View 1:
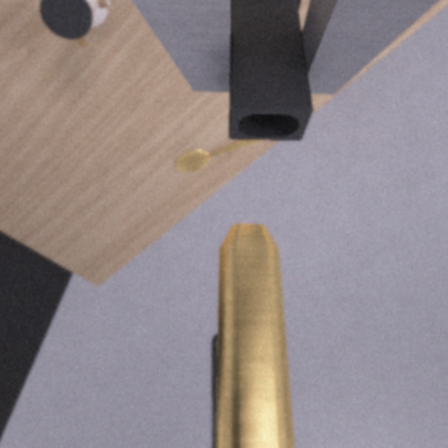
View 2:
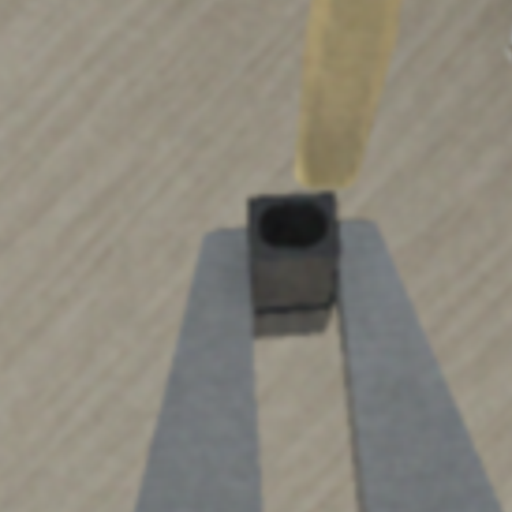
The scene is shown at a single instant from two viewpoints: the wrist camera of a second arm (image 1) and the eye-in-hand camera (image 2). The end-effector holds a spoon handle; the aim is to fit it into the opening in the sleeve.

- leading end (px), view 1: (248, 227)
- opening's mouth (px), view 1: (268, 126)
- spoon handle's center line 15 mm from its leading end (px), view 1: (251, 322)
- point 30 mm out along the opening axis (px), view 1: (277, 280)
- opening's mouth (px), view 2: (293, 225)
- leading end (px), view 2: (325, 177)
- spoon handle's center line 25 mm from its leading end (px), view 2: (335, 122)
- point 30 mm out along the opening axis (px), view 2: (300, 166)
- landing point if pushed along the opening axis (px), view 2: (318, 217)
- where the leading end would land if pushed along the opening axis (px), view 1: (246, 128)

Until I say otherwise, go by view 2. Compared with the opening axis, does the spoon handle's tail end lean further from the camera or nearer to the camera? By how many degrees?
2 degrees nearer

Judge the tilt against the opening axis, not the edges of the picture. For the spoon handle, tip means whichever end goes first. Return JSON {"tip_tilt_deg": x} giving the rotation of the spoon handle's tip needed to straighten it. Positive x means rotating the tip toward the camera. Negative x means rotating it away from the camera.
{"tip_tilt_deg": 2}

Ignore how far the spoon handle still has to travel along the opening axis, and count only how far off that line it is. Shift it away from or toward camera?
Toward

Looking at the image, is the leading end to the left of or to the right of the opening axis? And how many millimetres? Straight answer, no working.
4.2 mm right

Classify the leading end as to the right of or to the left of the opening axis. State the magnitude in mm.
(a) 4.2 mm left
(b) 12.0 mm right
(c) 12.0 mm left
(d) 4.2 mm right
d
